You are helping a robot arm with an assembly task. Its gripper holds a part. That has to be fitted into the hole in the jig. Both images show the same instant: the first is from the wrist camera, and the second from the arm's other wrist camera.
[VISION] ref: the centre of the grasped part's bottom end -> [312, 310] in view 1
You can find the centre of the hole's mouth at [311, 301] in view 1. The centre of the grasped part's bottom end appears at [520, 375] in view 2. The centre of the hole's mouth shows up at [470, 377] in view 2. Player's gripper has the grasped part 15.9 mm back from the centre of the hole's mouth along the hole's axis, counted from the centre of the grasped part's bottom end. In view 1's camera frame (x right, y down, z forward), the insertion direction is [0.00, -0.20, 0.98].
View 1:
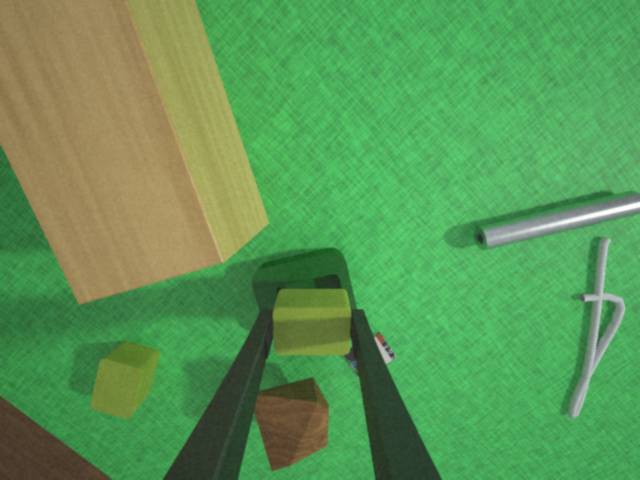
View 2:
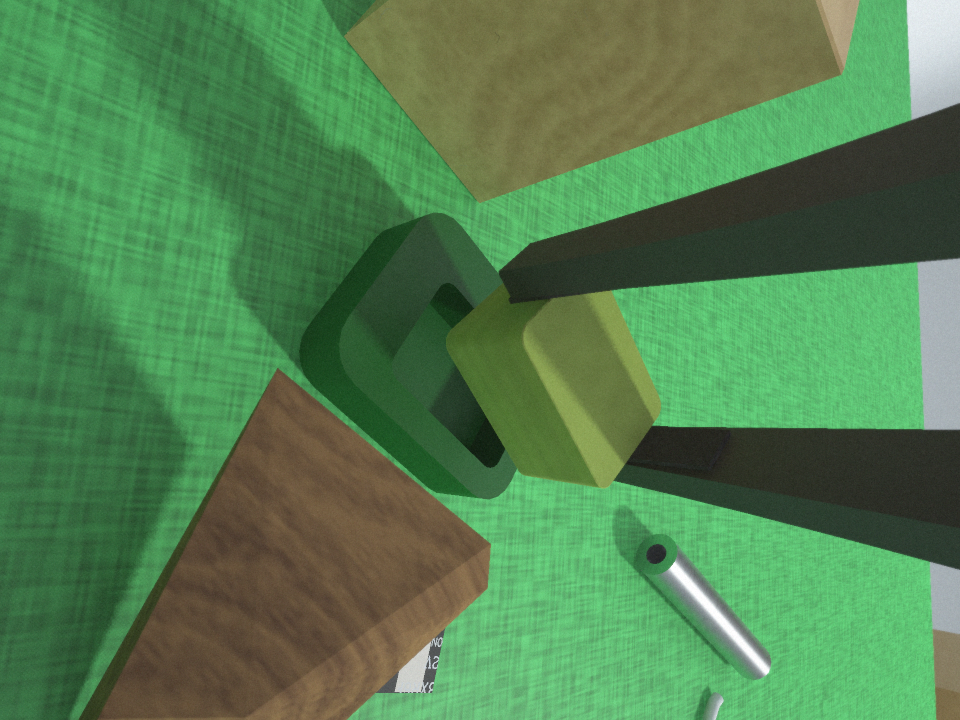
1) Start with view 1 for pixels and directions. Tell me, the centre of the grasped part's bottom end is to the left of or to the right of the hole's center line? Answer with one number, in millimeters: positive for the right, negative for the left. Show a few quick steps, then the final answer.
Leading end at [312, 310], hole at [311, 301]
Gap along the axis ≈ 15.9 mm
Pushed straight in, it lands at [313, 299]
Its miss has a component of 1.6 px to the right
Scale that way ≈ 1.52 px/mm
Offset = 1.6 / 1.52 = 1.1 mm
Answer: +1.1

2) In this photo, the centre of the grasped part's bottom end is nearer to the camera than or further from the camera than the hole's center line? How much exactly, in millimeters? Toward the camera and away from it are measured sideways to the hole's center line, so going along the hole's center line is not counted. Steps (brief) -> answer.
View 1: leading end at [312, 310], hole at [311, 301]
View 2: leading end at [520, 375], hole at [470, 377]
Let g be the gap along the axis, d the offset away from view 1's camera, and s the offset to the right in view 1
s ≈ 1.0 mm
In view 1 it looks 5.4 mm out along the axis: 0.39 g + 0.92 d - 0.01 s = 5.4
In view 2 it looks 11.8 mm out along the axis: 0.69 g - 0.62 d + 0.37 s = 11.8
Solving: g = 15.8 mm, d = -0.8 mm
Answer: nearer, 0.8 mm

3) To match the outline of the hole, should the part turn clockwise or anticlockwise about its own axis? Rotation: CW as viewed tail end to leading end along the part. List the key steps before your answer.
Across its leading end, its midline runs from [279, 310] to [346, 310]
Matched to the hole, that would run from [280, 317] to [346, 303]
So it's rolled about 13° clockwise
Answer: anticlockwise

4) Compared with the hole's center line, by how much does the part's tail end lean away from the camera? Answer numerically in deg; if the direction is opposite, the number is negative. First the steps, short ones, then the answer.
If it were straight, the part would be seen about 25° from end-on
It's seen about 29° from end-on
Its tail end leans 29 - 25 = 4° further from the camera, so its leading end points nearer to the camera
Answer: +4

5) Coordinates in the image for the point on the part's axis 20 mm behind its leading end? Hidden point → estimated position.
[312, 328]

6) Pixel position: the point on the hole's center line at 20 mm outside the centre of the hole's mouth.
[310, 314]

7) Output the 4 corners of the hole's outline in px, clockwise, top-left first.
[274, 287], [338, 272], [348, 314], [286, 328]

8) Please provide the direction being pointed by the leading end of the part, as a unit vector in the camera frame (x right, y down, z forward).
[0.00, -0.27, 0.96]

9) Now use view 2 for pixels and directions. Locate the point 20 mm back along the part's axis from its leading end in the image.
[587, 375]

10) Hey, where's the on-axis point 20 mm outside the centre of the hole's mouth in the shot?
[530, 372]

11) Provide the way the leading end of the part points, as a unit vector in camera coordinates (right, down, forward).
[-0.65, 0.02, 0.76]

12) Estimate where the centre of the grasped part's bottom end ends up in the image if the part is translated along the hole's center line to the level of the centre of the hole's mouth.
[474, 378]
